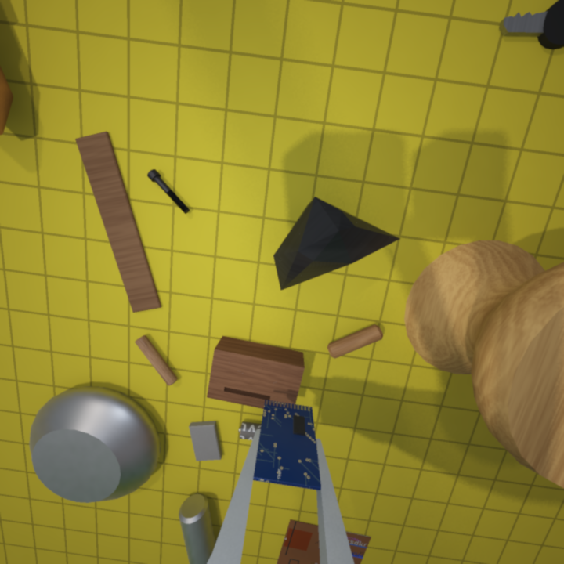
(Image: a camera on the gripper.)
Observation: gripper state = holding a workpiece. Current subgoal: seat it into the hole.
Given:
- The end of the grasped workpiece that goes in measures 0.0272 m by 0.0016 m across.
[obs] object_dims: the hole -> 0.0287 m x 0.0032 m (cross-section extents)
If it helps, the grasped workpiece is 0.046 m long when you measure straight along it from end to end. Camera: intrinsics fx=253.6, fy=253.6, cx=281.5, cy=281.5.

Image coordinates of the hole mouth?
(247, 393)

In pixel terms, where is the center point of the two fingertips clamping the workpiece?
(287, 437)

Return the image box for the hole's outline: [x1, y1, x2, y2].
[223, 386, 270, 400]

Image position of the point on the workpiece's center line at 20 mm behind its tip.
(287, 431)

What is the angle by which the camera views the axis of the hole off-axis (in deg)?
37

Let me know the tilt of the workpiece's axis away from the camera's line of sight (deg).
38

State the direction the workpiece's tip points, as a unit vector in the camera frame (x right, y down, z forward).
[0.04, -0.22, 0.98]

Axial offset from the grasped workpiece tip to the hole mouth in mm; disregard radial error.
9.6 mm

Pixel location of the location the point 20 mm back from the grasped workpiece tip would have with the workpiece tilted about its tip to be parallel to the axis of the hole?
(287, 431)

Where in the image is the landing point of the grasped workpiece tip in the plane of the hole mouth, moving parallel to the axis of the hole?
(288, 393)

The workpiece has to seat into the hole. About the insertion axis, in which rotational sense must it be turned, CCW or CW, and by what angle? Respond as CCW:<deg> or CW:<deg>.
CW:3

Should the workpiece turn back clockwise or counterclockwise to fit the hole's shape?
clockwise

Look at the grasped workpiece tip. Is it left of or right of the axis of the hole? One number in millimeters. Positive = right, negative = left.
25.0

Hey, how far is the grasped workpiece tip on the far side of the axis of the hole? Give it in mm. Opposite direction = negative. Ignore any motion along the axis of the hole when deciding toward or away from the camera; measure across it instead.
-4.4

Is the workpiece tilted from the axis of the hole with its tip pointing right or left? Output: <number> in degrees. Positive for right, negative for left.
0
